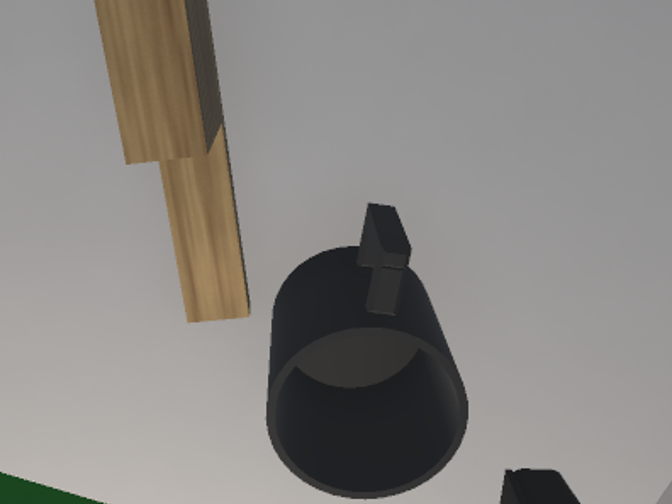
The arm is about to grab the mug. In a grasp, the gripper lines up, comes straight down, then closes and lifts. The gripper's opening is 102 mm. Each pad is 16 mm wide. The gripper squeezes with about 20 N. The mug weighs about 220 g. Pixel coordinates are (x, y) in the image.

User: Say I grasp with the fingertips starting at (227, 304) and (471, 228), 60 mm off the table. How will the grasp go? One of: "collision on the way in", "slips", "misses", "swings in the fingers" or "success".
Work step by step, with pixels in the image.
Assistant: Way in: clear.
The fingers overlap it by 17 mm from their tips.
Width at the pads: 16 mm
Once gripped, the pads press on it head-on.
Weight: about 220 g
Center of mass: (359, 344), 53 mm horizontally from the middle of where it's gripped
The pads can hold that.
Answer: success
